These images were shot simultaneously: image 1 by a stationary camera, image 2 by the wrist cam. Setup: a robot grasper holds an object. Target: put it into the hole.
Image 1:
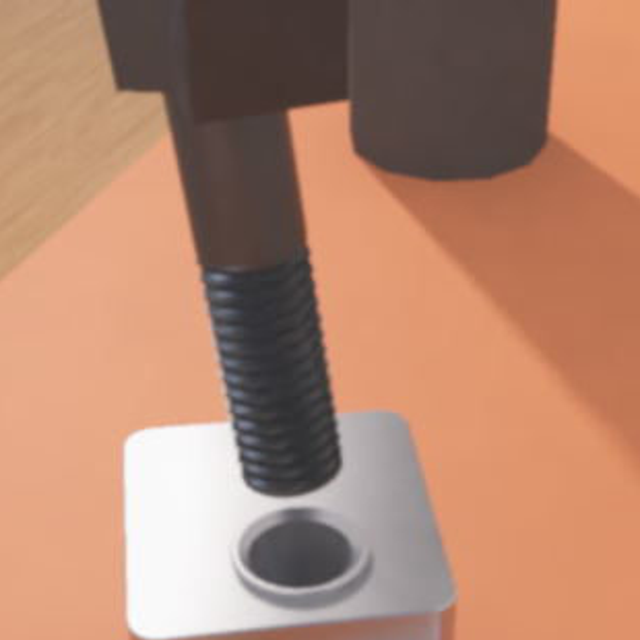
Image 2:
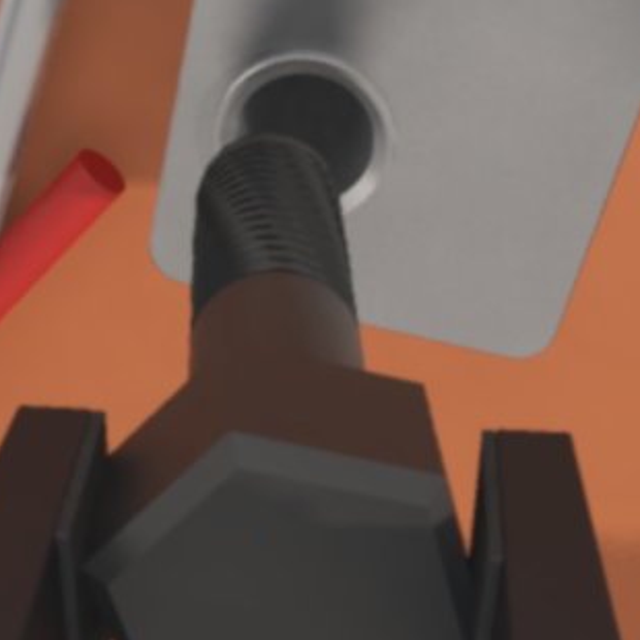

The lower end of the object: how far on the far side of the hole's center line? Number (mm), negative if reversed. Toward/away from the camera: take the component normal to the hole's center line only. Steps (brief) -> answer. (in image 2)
Image 2: tip at (267, 200), hole at (303, 146)
Image 1: tip at (292, 470), hole at (300, 546)
Let g be the gap along the axis, d the offset away from image 2's camera, and s the offset to the right in image 2
s ≈ -3.8 mm
In image 2 it looks 7.9 mm out along the axis: 0.41 g + 0.91 d + 0.02 s = 7.9
In image 1 it looks 14.3 mm out along the axis: 0.76 g + 0.1 d + 0.65 s = 14.3
Solving: g = 22.2 mm, d = -1.3 mm
Answer: -1.3
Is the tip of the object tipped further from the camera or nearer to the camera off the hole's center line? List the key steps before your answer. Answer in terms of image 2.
If it were straight, the object would be seen about 26° from end-on
It's seen about 21° from end-on
Its tail end leans 26 - 21 = 5° nearer to the camera, so its tip points further from the camera
Answer: further
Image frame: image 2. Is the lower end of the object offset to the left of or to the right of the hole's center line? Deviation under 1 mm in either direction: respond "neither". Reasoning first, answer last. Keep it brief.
Tip at (267, 200), hole at (303, 146)
Gap along the axis ≈ 22.3 mm
Pushed straight in, it lands at (279, 133)
Its miss has a component of 25.8 px to the left
Scale that way ≈ 6.71 px/mm
Offset = 25.8 / 6.71 = 3.8 mm
Answer: left
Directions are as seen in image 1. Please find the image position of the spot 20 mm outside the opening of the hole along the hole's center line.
(296, 466)
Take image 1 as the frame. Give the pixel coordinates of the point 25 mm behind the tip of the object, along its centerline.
(271, 354)
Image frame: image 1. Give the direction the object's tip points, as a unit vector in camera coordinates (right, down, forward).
[0.12, 0.82, 0.56]
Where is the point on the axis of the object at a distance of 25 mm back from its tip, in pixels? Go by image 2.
(271, 274)
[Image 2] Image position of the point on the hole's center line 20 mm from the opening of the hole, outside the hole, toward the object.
(294, 206)
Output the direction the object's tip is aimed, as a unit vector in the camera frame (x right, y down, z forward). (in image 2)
[-0.04, -0.53, 0.85]
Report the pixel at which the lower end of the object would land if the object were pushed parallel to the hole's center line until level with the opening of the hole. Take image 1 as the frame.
(296, 559)
